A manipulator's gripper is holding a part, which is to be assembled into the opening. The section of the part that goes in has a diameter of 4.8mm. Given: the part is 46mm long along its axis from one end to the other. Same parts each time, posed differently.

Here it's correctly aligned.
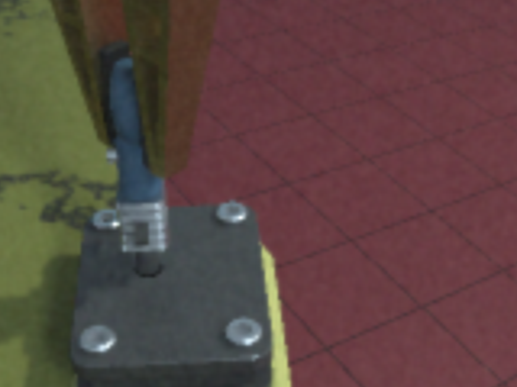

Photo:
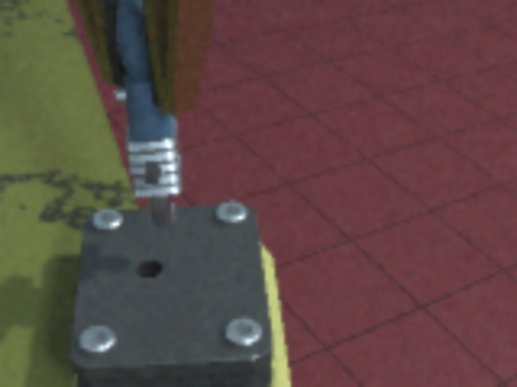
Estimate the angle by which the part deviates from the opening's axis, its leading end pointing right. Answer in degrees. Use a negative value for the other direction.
+2
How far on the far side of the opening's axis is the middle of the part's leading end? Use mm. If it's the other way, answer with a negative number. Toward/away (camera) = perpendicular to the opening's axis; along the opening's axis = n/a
+1
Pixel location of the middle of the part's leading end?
(163, 220)
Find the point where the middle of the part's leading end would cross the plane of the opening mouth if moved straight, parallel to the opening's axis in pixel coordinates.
(167, 262)
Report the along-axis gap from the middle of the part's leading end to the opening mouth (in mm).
11

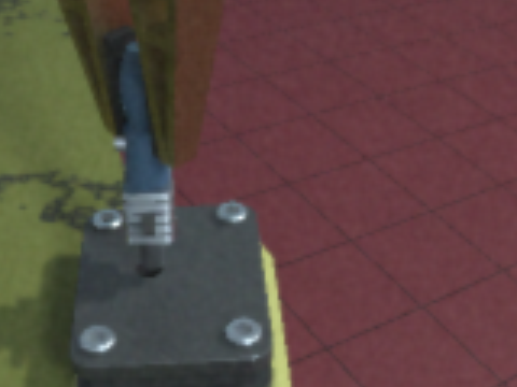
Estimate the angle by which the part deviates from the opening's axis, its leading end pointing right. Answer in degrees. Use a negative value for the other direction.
-2
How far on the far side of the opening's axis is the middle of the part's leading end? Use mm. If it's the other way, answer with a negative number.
-4
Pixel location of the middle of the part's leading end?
(153, 262)
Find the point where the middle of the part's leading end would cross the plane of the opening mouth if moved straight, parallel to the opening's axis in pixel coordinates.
(155, 280)
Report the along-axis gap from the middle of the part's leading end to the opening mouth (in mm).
5
